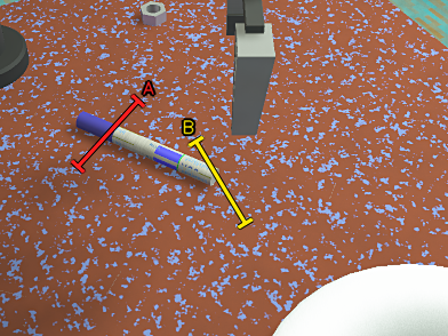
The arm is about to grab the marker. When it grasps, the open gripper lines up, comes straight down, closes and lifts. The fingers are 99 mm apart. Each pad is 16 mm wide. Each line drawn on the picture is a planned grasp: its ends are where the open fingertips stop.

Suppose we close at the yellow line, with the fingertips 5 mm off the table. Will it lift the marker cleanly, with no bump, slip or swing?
No
